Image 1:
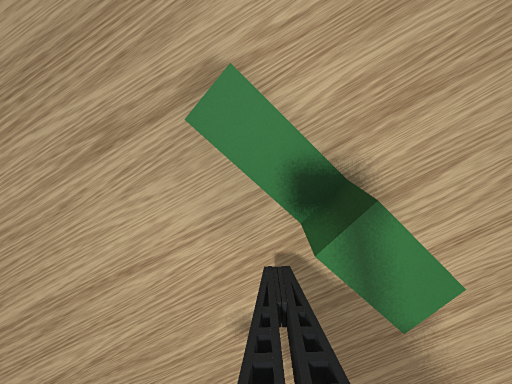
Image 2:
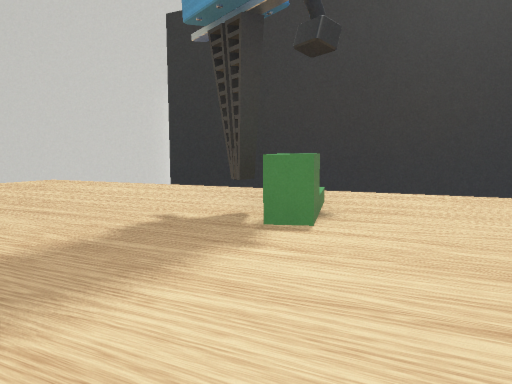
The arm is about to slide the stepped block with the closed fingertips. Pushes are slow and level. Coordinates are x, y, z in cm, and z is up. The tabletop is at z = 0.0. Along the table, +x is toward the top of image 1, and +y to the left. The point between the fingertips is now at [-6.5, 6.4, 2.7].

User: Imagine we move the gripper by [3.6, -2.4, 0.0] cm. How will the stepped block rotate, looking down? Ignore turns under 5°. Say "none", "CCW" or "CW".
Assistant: CW

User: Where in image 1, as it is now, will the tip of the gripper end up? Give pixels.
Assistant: [328, 212]

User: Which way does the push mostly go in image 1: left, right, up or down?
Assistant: up

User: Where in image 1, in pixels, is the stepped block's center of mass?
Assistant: [339, 218]

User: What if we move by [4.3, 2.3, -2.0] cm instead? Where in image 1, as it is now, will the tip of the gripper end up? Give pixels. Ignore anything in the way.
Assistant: [232, 187]

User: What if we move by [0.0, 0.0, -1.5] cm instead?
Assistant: [274, 261]

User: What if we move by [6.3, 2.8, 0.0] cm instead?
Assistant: [216, 156]
